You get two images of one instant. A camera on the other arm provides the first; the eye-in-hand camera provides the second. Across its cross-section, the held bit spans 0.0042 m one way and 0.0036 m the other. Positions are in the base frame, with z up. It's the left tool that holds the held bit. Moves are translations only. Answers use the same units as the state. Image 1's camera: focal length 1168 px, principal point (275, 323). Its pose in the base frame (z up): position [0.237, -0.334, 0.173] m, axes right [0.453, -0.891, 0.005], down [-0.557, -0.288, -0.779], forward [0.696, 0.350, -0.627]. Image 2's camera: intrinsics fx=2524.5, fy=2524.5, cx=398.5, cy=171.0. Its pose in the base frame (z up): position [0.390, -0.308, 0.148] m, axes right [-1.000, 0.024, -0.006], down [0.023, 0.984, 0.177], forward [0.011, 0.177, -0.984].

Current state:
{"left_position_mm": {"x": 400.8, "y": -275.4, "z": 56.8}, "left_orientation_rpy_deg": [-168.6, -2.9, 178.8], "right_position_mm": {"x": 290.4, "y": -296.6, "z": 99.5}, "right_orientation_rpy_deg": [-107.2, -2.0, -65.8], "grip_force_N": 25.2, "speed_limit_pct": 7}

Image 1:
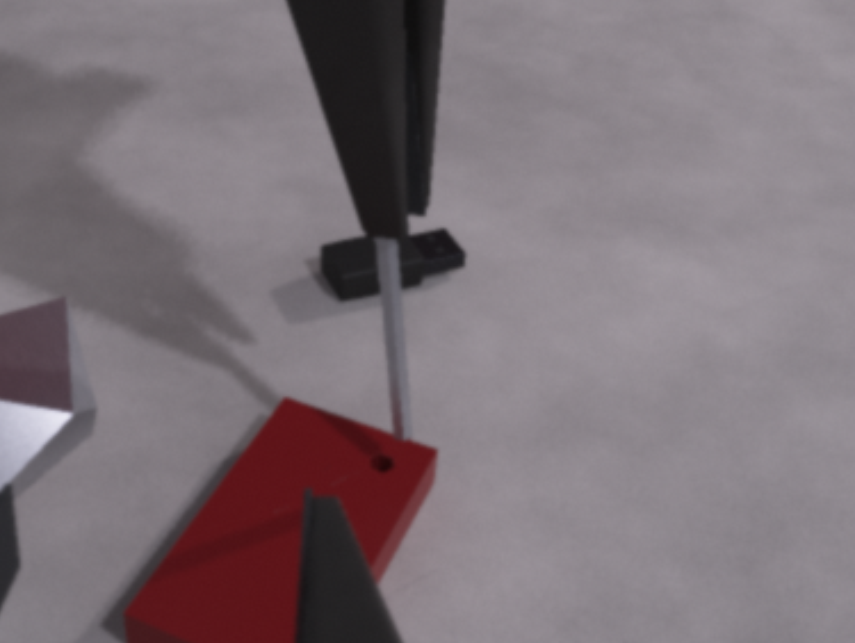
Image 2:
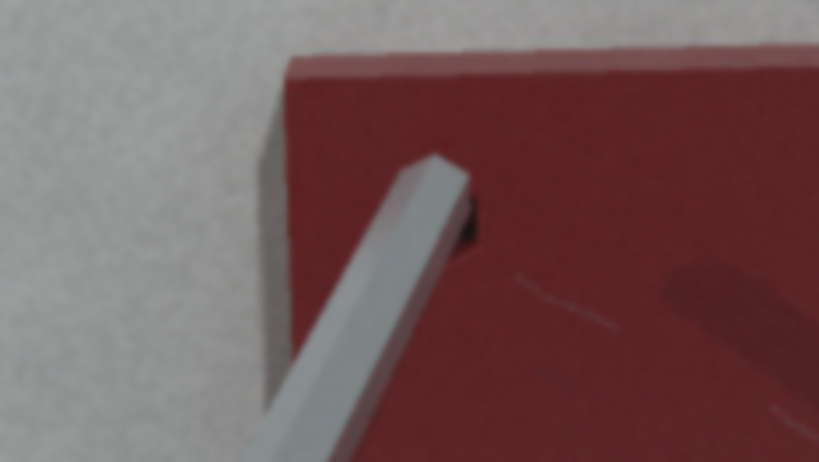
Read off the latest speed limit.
7%
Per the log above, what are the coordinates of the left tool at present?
{"x": 400.8, "y": -275.4, "z": 56.8}
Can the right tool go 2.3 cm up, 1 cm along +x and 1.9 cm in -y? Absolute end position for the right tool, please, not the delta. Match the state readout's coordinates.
{"x": 300.4, "y": -315.6, "z": 122.5}
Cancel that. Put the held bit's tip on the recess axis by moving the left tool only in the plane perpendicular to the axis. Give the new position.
{"x": 400.7, "y": -271.7, "z": 56.8}
